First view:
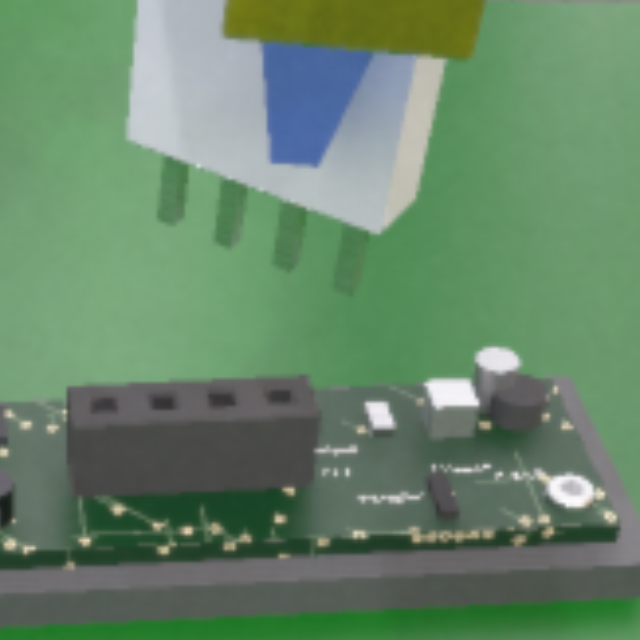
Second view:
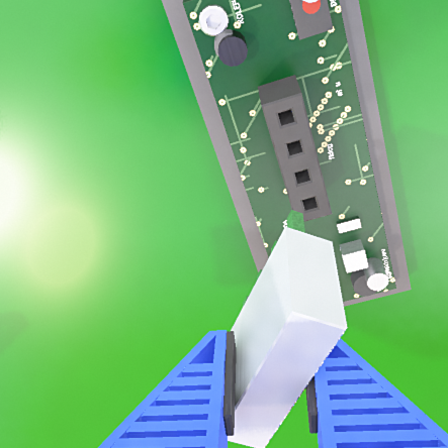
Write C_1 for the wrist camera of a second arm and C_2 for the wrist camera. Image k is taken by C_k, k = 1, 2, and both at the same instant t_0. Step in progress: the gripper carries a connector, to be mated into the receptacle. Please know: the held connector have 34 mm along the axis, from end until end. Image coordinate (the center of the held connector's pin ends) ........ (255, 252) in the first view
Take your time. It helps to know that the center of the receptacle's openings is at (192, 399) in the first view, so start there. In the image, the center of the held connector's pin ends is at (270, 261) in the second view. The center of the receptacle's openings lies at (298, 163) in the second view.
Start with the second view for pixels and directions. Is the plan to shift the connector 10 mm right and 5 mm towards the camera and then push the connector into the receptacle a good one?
No. Tilt the connector's rear end 4 degrees right and 2 degrees towards the camera, pivoting on its leading end. Twist it 38 degrees counterclockwise, as seen from its rear end. Then make that move, and slide it straight in.
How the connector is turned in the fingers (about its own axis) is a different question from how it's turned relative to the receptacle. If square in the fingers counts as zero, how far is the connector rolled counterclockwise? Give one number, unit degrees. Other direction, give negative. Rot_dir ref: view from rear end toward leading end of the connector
-26
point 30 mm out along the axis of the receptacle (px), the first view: (205, 205)
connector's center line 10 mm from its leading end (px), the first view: (266, 182)
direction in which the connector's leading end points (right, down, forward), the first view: [0.00, 0.70, 0.72]
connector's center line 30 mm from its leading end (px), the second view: (275, 370)
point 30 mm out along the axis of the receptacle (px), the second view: (317, 230)
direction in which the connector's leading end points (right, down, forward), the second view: [0.04, -0.61, 0.79]
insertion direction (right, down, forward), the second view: [-0.02, -0.57, 0.82]
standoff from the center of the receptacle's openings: 30 mm
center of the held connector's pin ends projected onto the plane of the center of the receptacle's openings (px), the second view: (260, 191)
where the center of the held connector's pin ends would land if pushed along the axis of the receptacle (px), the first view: (238, 446)
